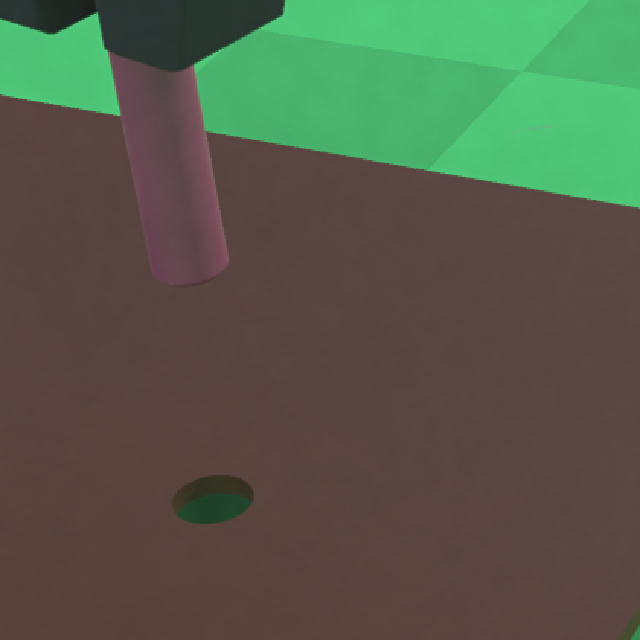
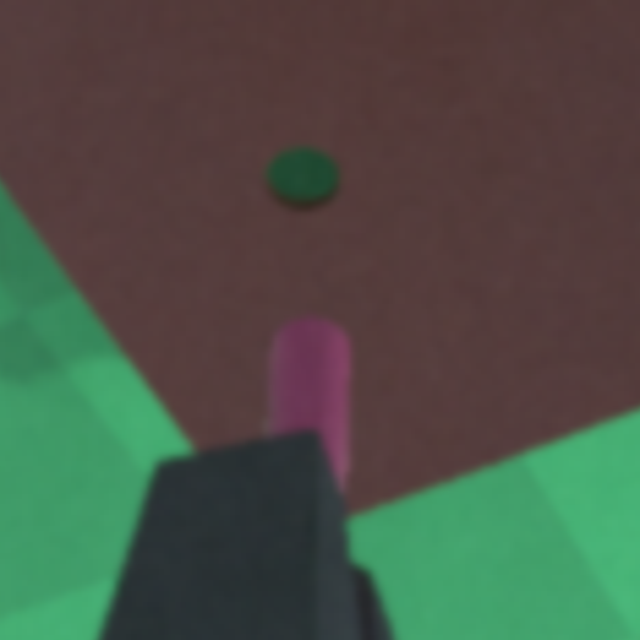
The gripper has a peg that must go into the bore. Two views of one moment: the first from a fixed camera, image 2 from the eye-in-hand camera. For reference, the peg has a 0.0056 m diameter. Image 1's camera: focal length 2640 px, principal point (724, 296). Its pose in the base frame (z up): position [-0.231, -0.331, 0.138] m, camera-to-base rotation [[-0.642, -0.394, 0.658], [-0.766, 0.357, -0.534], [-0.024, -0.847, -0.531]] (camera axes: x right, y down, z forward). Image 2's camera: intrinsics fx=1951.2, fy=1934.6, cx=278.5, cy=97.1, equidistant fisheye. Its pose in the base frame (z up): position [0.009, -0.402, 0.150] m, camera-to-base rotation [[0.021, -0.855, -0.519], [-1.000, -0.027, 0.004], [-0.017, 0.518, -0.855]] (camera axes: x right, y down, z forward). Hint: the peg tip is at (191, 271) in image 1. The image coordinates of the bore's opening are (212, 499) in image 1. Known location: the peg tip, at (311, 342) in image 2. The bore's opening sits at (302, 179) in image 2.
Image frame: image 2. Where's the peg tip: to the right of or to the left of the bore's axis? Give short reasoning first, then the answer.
Tip at (311, 342), bore at (302, 179)
Gap along the axis ≈ 20.6 mm
Pushed straight in, it lands at (312, 186)
Its miss has a component of 9.5 px right
Scale that way ≈ 12.31 px/mm
Offset = 9.5 / 12.31 = 0.8 mm
=> Right
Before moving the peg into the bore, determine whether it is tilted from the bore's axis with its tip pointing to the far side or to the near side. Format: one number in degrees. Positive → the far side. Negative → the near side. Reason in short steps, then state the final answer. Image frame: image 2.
Tip at (311, 342)
10 mm back along its center line: (306, 431)
If it were straight, that would be at (310, 432)
The difference has a component of 0.7 px to the near side
At about 10.84 px/mm, that's 0.7 / 10.84 = 0.1 mm
Its tail end leans asin(0.1 / 10) = 1° that way, so its tip points to the far side
=> +1
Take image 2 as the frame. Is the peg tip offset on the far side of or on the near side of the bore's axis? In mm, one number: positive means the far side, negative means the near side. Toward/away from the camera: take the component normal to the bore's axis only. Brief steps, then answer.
Image 2: tip at (311, 342), bore at (302, 179)
Image 1: tip at (191, 271), bore at (212, 499)
Let g be the gap along the axis, d the offset away from image 2's camera, and s the offset to the right in image 2
s ≈ 0.8 mm
In image 2 it looks 12.0 mm out along the axis: 0.55 g + 0.83 d = 12.0
In image 1 it looks 16.6 mm out along the axis: 0.82 g - 0.52 d + 0.26 s = 16.6
Solving: g = 20.5 mm, d = 0.9 mm
=> +0.9
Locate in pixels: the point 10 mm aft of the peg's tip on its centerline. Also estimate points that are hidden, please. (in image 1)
(168, 151)
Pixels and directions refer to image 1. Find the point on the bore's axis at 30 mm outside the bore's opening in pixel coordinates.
(159, 157)
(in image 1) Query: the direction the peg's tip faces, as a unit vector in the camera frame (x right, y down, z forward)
[0.05, 0.84, 0.54]
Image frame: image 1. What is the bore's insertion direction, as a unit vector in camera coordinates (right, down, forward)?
[0.02, 0.85, 0.53]
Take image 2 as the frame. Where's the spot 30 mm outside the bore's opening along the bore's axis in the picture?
(299, 419)
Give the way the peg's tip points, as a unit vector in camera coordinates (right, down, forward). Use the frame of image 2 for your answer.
[0.05, -0.51, 0.86]
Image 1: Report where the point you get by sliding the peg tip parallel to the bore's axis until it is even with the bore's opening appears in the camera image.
(226, 499)
